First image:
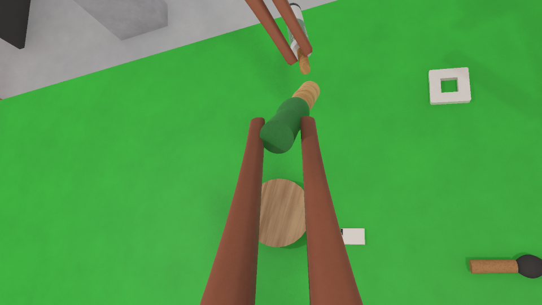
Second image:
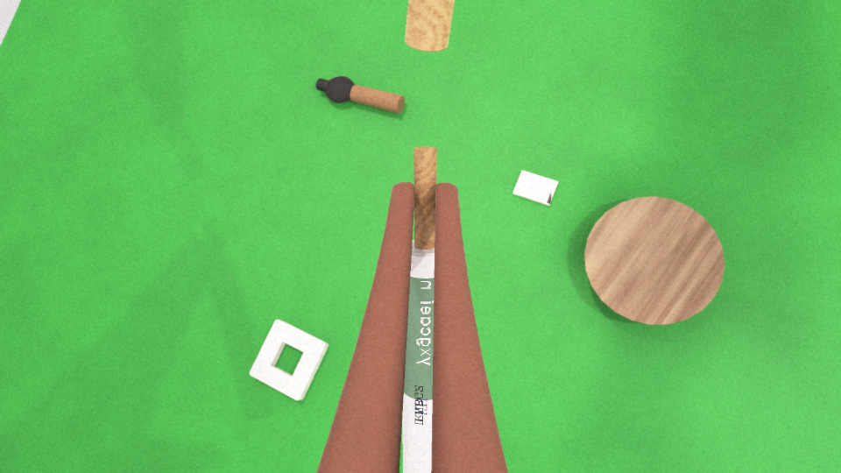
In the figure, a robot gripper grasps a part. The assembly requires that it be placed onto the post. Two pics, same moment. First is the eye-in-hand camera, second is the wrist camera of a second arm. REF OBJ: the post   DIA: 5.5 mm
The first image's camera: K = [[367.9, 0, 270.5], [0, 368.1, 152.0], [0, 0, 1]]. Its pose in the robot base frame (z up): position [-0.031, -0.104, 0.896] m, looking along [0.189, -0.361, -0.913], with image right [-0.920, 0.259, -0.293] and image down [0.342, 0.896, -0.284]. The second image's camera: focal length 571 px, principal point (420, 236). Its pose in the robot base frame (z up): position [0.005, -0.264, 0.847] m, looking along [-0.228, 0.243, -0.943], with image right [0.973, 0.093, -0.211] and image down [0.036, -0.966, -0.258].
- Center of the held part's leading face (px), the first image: (310, 90)
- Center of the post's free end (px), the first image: (305, 69)
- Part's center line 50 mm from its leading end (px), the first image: (285, 124)
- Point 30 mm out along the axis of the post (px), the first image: (311, 97)
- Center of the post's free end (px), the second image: (425, 148)
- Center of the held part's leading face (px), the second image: (426, 43)
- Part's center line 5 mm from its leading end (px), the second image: (428, 21)
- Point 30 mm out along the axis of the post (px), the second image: (426, 14)
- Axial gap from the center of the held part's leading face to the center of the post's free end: 24 mm
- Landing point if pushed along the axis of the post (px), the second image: (425, 148)
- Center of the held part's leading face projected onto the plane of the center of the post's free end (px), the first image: (305, 69)
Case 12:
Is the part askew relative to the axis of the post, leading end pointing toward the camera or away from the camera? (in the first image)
Away
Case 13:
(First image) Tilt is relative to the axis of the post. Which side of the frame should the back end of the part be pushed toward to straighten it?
Right
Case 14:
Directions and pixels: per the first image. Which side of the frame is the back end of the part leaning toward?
Left
